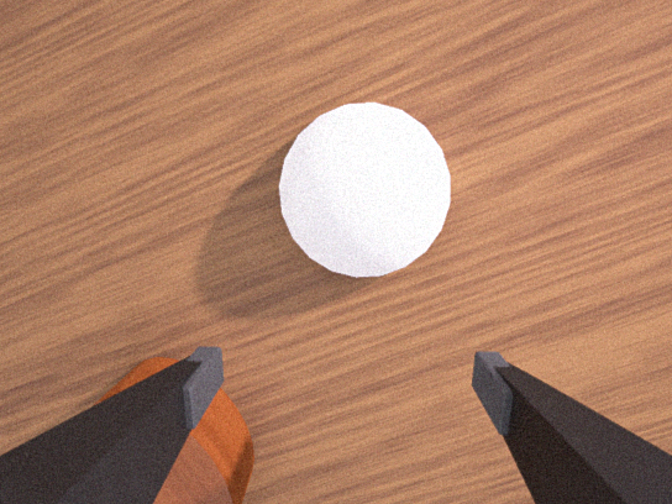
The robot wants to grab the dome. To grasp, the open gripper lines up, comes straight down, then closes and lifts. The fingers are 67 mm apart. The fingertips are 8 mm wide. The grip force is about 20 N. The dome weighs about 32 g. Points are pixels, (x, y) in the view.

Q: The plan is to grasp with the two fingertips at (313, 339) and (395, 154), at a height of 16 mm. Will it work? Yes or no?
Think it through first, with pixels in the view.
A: Way in: a finger hits the dome at (390, 145).
Answer: No
